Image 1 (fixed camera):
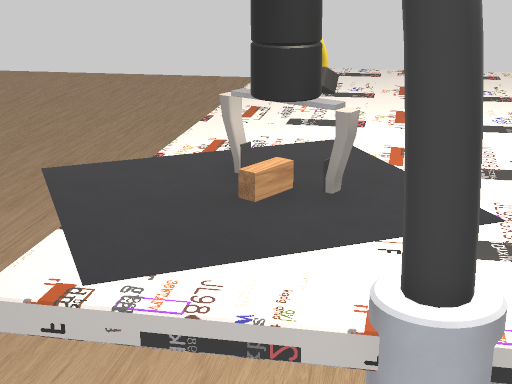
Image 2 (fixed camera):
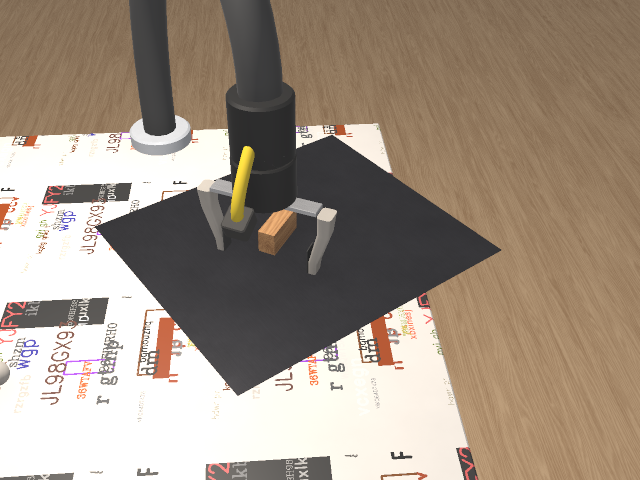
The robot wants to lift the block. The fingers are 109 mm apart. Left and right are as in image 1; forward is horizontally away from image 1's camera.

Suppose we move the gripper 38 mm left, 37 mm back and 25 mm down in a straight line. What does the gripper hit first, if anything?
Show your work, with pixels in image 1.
Path of the gripper's tip: (285, 180) to (250, 213)
Height above the table: 2 mm to -23 mm
After 6 mm, a finger hits the table at (329, 191).
Answer: The table
